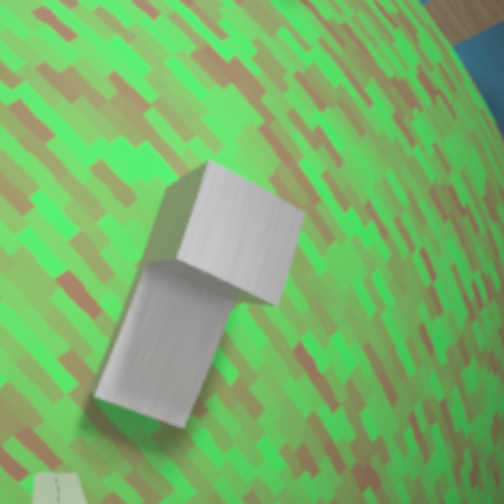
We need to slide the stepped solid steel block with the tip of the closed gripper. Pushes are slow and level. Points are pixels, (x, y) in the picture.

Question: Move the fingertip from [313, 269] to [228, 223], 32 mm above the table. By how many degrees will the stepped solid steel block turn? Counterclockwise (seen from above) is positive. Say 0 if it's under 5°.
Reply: 20
